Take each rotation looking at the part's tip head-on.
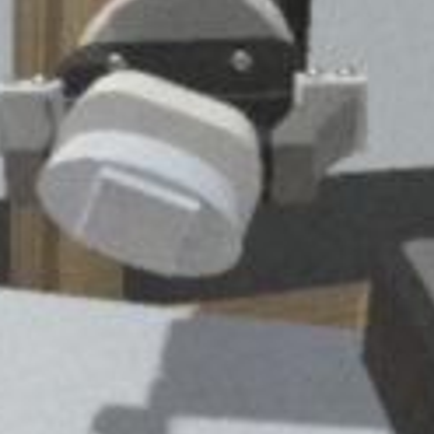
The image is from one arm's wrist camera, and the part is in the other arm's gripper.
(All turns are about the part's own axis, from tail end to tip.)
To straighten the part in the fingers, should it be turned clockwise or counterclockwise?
counterclockwise
